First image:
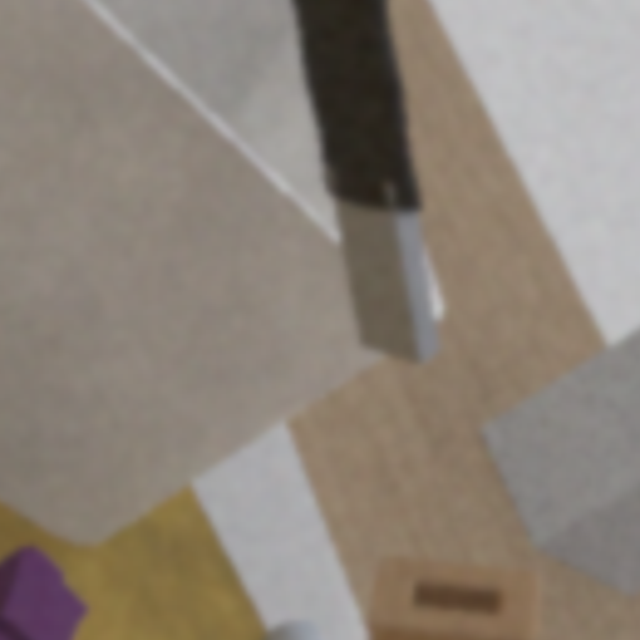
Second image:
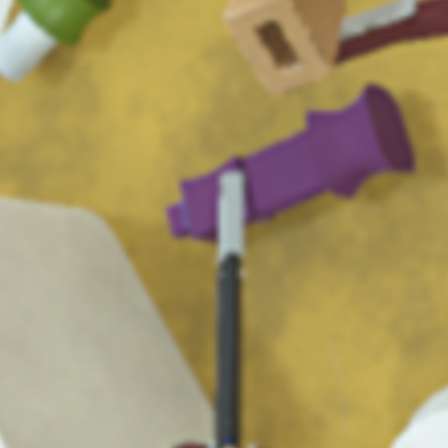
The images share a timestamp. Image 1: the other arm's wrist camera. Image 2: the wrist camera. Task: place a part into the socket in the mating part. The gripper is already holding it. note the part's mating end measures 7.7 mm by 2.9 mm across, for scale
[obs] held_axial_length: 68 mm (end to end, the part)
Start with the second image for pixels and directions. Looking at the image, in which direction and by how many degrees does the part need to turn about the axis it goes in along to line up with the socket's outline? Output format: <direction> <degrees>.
counterclockwise 34
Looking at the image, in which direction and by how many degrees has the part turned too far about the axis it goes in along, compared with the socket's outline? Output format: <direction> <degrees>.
clockwise 34
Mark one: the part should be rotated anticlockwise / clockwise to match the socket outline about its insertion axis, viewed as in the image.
anticlockwise
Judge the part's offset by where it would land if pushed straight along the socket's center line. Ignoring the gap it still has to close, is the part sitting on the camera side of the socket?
No
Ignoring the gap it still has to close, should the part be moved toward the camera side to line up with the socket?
Yes
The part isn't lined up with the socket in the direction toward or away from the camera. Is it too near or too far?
Too far
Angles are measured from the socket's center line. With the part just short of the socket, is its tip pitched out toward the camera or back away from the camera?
Out toward the camera
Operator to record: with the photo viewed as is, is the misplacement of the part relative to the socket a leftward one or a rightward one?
Leftward
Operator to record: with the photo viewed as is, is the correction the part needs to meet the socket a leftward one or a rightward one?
Rightward
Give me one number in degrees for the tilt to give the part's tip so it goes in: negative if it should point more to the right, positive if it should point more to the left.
-11°
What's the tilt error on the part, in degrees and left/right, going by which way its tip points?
11° left
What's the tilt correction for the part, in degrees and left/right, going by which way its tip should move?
11° right
